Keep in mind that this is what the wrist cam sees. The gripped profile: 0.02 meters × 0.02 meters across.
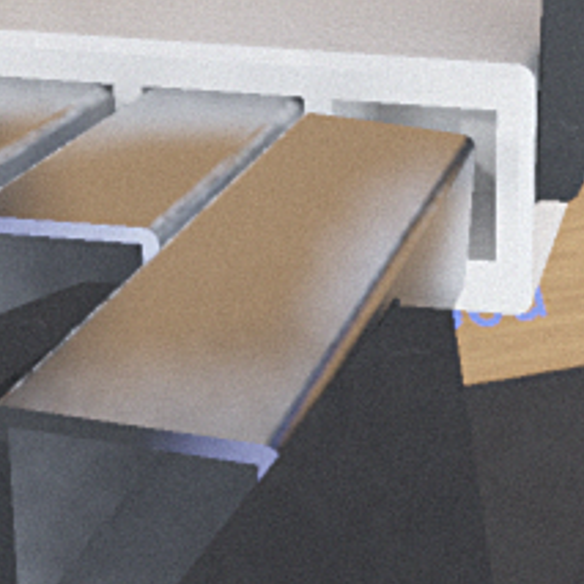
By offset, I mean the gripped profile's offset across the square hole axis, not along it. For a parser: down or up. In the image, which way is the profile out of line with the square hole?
up
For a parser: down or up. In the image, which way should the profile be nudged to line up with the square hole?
down
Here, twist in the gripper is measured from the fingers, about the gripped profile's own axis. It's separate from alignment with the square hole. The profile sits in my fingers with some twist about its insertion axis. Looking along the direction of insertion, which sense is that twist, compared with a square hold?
Clockwise
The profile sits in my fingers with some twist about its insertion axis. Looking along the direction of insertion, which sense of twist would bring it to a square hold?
Counterclockwise
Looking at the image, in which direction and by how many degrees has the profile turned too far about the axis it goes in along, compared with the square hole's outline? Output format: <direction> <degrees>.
clockwise 4.4
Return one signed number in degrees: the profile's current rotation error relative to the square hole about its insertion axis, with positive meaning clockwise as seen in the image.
4.4
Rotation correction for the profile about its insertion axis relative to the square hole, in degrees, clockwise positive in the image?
-4.4
